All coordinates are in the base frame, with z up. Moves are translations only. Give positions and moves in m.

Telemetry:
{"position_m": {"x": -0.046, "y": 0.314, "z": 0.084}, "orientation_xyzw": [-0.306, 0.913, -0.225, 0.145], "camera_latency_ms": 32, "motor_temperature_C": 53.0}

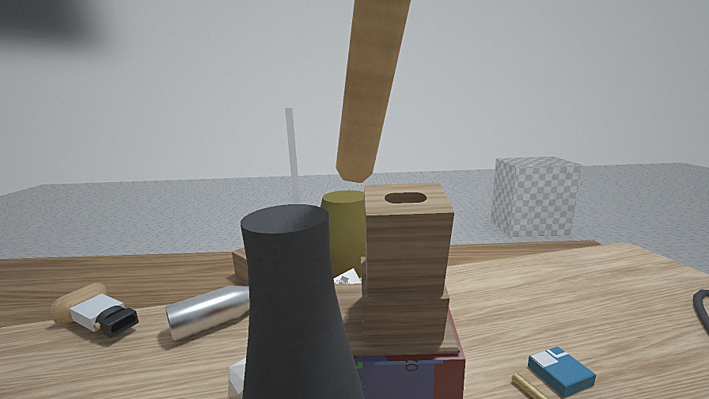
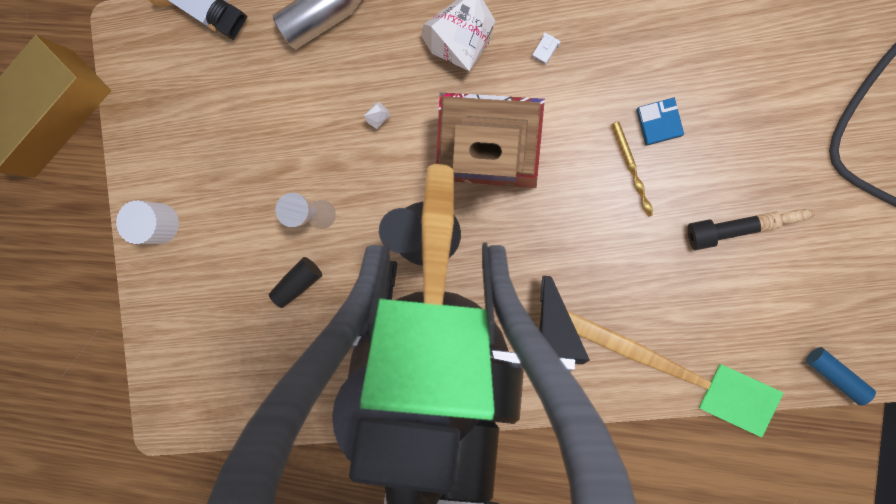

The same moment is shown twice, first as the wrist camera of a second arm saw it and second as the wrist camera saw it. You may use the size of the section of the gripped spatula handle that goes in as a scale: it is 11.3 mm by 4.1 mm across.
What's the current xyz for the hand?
{"x": -0.046, "y": 0.314, "z": 0.084}
